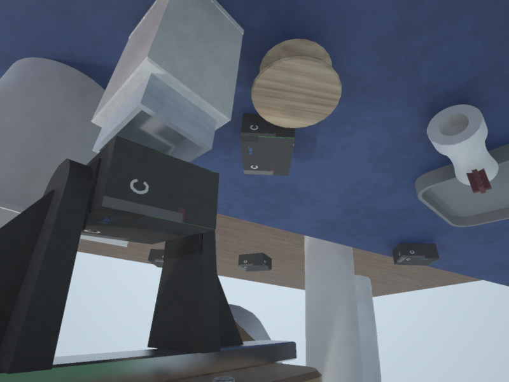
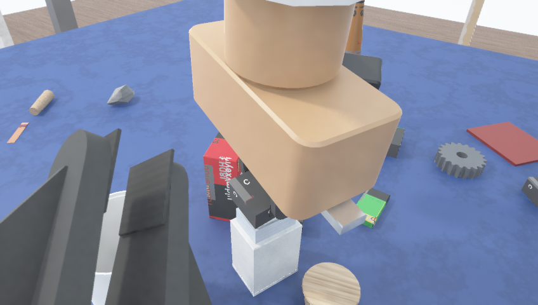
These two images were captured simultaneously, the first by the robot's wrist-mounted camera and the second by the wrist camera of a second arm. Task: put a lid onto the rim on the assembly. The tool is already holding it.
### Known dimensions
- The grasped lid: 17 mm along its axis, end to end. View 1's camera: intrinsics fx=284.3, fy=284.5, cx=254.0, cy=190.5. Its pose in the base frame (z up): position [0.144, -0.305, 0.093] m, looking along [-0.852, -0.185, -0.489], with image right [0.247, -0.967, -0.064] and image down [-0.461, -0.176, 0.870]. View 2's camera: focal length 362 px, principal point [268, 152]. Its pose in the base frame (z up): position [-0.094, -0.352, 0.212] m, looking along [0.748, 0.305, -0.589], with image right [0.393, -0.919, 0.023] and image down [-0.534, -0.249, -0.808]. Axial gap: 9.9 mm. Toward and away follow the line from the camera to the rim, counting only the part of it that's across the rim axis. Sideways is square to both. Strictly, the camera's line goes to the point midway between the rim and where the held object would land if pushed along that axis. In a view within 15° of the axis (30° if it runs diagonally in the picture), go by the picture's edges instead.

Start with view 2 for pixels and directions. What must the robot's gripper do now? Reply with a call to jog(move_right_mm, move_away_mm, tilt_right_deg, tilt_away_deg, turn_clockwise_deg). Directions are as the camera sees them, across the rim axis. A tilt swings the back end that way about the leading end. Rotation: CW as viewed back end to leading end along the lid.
jog(0.1, 0.2, -2, 10, 2)

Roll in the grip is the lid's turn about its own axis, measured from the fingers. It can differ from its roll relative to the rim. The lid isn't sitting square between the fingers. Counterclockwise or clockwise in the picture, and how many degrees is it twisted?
Counterclockwise, 4°

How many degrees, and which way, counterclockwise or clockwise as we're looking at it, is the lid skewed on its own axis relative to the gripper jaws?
4 degrees counterclockwise
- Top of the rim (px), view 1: [150, 149]
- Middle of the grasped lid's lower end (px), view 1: [142, 176]
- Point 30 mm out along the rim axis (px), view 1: [123, 239]
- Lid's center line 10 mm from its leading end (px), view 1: [137, 207]
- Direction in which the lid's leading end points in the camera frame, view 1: [0.01, -0.94, 0.34]
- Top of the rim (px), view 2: [266, 209]
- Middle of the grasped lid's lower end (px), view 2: [266, 199]
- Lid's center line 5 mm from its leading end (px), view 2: [266, 194]
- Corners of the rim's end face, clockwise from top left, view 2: [236, 208], [276, 190], [296, 211], [255, 231]
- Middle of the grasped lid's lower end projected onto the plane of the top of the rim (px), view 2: [266, 210]
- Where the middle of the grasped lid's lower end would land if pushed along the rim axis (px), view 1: [150, 150]

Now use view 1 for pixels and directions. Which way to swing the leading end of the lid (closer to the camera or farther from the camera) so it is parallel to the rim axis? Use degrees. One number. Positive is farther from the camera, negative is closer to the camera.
7

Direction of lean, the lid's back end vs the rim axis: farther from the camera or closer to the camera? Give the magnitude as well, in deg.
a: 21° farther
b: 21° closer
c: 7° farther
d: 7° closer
c

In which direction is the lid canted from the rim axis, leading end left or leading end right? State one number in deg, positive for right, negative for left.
-7

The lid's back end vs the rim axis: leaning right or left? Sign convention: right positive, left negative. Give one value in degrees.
7
